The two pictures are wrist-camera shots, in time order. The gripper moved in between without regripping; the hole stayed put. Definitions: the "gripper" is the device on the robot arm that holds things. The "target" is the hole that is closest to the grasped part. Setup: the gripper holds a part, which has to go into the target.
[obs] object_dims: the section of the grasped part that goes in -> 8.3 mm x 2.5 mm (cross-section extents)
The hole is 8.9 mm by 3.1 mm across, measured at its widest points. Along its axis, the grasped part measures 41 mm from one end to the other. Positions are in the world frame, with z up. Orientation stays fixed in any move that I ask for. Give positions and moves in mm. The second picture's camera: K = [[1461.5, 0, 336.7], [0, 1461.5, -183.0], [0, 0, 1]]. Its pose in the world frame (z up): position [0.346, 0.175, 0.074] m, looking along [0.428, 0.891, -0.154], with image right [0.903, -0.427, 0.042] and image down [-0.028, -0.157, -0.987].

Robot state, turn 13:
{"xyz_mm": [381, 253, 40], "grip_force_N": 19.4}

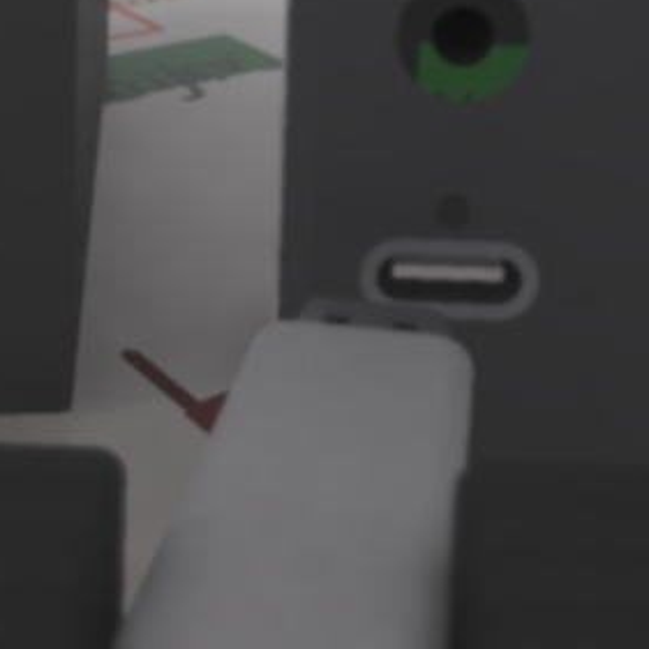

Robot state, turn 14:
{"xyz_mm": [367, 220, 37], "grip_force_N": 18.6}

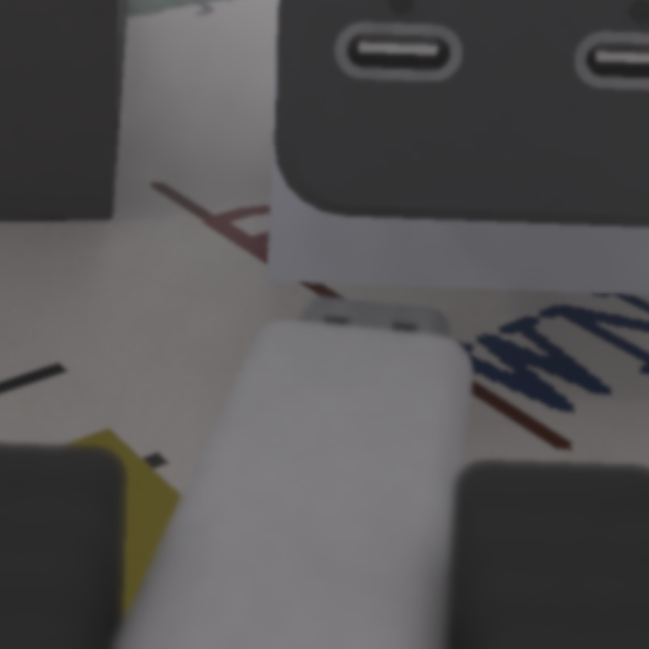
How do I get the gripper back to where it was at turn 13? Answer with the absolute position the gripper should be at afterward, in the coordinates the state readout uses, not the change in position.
[381, 253, 40]
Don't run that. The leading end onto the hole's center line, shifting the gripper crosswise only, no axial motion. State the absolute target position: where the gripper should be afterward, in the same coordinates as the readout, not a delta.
[370, 219, 39]
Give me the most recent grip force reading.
18.6 N
